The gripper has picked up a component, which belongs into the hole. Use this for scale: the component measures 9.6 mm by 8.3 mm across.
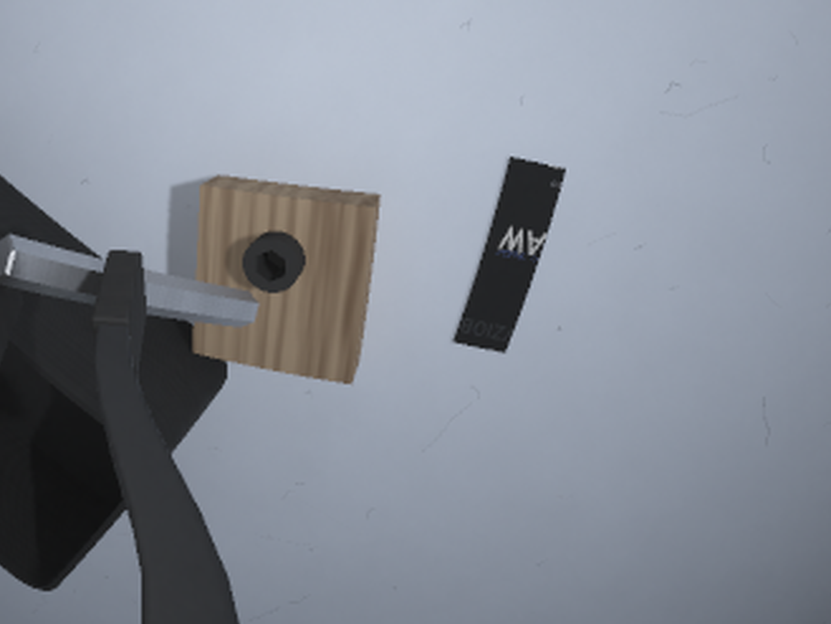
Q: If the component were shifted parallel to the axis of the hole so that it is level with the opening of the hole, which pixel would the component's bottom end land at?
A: [272, 277]
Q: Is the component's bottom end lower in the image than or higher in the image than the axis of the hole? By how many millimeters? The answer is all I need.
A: 3.5 mm lower
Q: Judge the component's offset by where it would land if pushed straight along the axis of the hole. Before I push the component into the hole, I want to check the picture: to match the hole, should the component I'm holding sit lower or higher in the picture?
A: higher
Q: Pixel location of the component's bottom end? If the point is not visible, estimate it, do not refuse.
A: [246, 309]
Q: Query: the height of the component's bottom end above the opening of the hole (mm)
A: 22.9
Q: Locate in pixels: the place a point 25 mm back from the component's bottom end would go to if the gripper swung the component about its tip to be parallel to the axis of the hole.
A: [208, 354]
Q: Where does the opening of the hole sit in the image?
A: [270, 266]
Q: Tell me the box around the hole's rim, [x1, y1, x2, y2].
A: [255, 250, 285, 281]
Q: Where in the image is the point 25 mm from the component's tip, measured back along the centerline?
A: [172, 297]
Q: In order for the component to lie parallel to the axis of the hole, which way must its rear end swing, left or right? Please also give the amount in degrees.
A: 25° right
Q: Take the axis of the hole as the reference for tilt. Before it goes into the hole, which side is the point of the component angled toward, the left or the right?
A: It's angled toward the right.
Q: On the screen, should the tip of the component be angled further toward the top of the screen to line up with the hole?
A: Yes
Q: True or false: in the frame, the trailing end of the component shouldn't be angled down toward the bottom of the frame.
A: False
